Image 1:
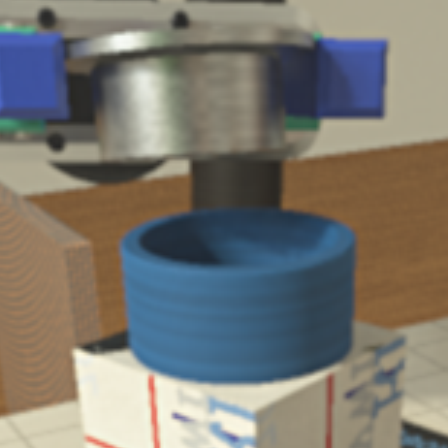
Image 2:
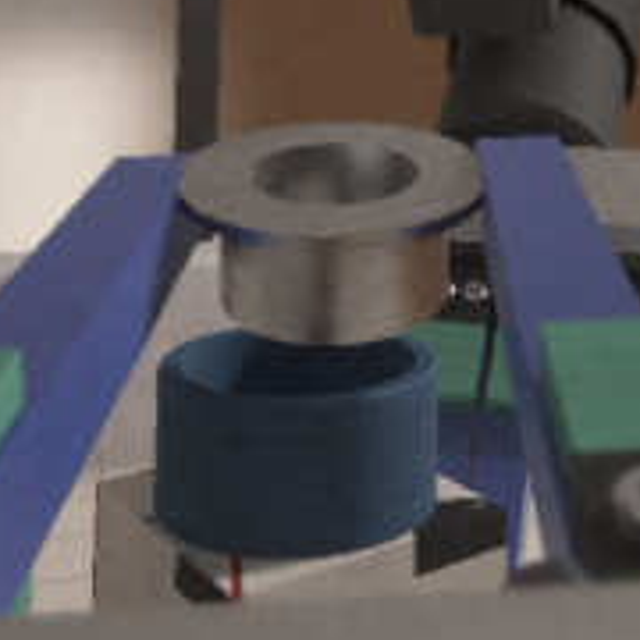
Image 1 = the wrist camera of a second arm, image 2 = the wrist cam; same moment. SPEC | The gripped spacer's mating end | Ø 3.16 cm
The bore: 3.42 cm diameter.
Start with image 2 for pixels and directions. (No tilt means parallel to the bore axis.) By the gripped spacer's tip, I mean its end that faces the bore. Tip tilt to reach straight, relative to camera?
12.4° toward the camera.

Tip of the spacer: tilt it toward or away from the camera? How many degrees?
Toward, 12.4°

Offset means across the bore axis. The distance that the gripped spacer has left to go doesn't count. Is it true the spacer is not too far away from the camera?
Yes

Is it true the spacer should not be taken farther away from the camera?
No

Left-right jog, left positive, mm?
4.8 mm

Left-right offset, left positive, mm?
-4.8 mm
